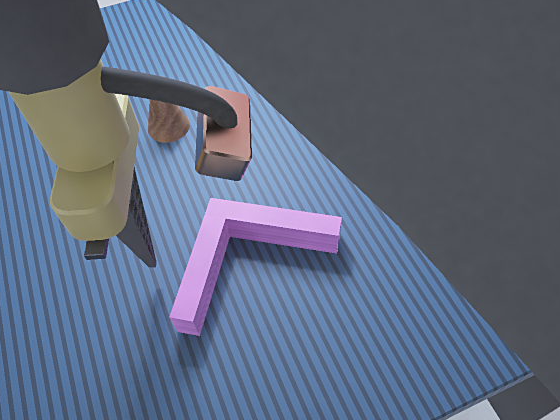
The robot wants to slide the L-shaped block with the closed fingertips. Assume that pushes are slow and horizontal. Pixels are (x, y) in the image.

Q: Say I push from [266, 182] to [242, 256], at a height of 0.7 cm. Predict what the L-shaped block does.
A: It slides along with almost no turn.
